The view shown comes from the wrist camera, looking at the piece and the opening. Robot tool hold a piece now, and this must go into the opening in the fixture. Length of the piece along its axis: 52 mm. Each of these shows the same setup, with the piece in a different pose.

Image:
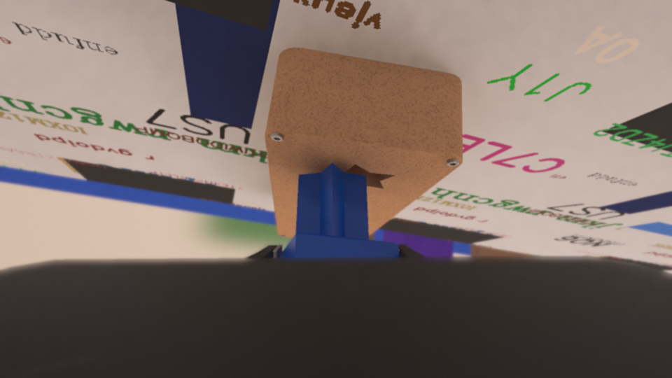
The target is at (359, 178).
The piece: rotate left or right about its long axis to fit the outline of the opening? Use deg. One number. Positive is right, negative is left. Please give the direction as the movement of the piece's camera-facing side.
-11
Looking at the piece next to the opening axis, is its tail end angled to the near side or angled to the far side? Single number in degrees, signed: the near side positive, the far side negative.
8
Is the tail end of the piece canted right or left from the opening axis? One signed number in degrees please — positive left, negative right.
-6
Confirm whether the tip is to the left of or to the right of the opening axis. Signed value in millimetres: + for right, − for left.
-14
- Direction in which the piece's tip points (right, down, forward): [0.00, -0.90, 0.44]

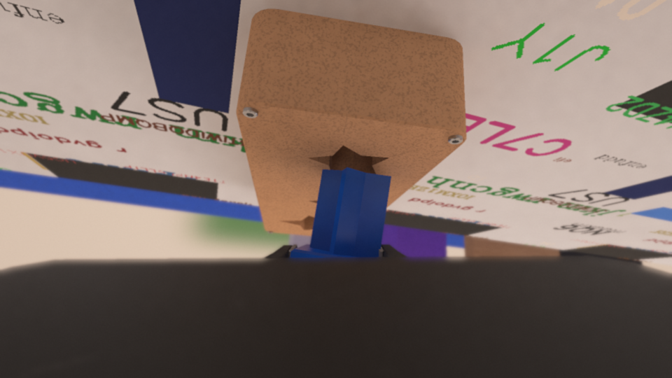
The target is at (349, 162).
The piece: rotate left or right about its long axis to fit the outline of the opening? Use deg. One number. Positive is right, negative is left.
10
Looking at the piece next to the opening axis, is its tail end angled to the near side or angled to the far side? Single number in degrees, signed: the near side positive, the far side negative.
-11
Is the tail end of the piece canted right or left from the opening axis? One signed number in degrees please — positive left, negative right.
6
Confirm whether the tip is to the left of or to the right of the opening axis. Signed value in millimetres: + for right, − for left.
5
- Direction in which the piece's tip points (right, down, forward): [0.16, -0.98, 0.10]

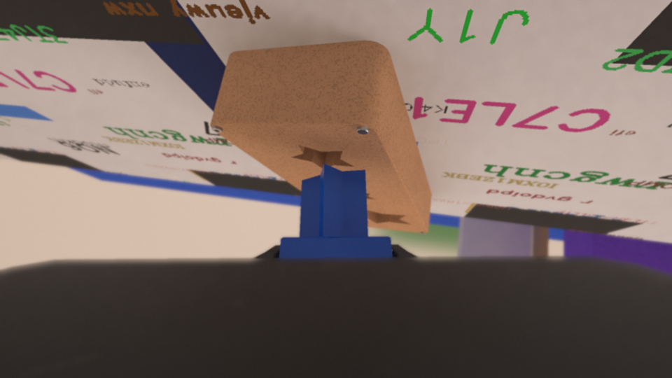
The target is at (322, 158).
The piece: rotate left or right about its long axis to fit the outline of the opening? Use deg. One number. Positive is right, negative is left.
-17
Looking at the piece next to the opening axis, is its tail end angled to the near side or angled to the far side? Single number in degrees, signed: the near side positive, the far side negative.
12
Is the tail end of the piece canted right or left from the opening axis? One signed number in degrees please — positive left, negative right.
-8
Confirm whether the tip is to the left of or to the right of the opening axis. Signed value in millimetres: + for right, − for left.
9
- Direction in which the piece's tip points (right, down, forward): [0.00, -0.90, 0.44]

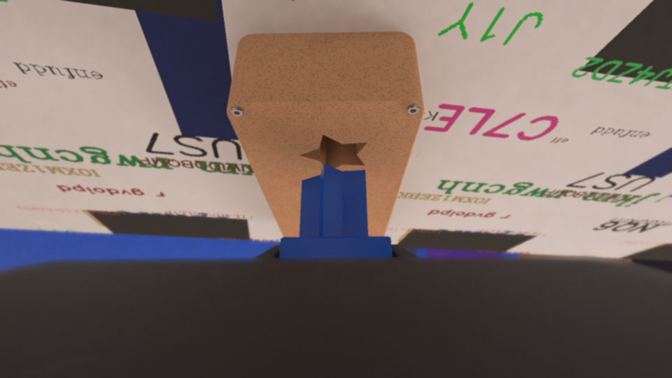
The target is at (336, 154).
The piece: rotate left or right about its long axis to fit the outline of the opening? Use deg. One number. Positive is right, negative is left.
0
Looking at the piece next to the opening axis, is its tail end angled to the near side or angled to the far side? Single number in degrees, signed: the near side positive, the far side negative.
0
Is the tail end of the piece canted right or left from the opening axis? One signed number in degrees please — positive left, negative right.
0
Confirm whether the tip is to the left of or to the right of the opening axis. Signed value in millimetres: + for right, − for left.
0
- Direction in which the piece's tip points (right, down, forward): [0.00, -0.90, 0.44]

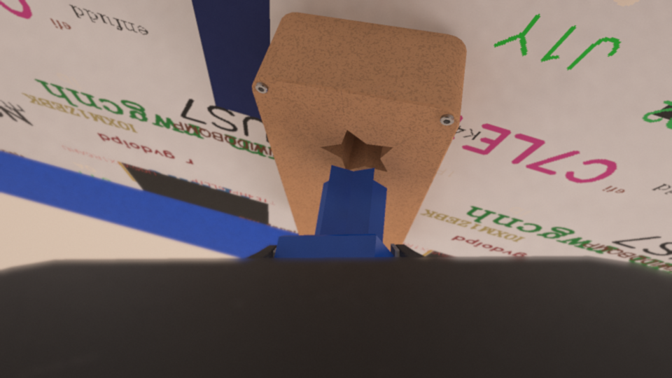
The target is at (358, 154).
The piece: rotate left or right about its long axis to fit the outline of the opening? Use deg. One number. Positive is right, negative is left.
23
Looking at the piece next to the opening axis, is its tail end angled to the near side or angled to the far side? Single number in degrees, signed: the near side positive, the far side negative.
0
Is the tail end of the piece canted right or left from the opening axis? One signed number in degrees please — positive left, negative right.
-5
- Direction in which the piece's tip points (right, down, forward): [0.14, -0.88, 0.45]

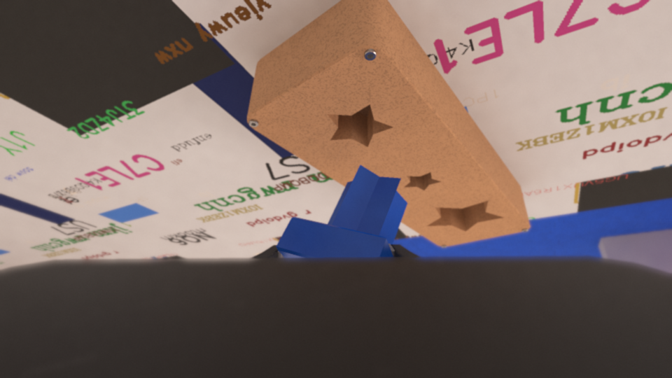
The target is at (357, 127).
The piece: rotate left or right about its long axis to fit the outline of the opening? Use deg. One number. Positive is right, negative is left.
-19
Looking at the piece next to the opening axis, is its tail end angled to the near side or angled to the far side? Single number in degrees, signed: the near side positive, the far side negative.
5
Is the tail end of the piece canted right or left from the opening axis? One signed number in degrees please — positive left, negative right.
21
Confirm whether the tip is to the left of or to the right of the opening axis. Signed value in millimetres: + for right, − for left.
10
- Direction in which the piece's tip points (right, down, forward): [0.39, -0.79, 0.48]

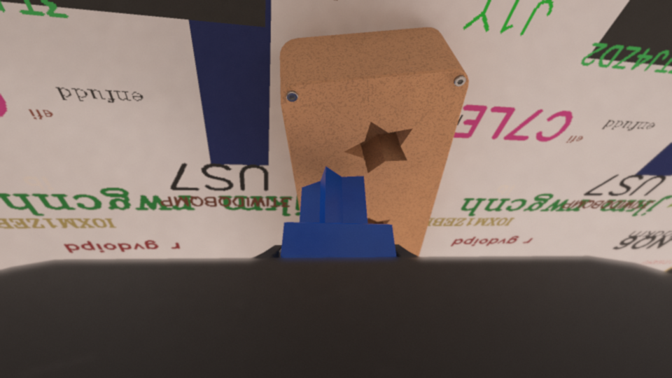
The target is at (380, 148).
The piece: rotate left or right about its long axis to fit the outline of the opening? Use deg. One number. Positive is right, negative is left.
-5
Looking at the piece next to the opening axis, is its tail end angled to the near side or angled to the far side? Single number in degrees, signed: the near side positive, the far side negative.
1
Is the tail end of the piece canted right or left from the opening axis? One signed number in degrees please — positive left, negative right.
6
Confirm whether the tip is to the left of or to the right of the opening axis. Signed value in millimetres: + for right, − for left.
-27
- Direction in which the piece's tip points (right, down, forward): [-0.01, -0.76, 0.65]

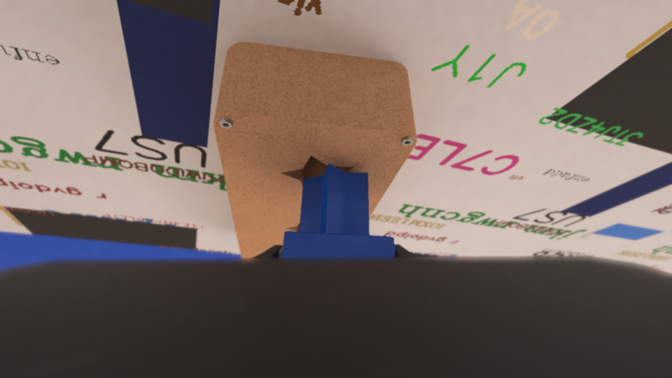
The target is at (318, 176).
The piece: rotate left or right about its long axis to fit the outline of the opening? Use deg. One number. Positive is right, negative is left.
6
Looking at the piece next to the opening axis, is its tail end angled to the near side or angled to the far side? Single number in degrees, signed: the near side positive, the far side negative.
2
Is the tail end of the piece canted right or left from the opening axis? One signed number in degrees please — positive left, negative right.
2
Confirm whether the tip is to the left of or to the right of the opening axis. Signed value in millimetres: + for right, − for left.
9
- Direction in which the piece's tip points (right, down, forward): [0.03, -0.87, 0.49]
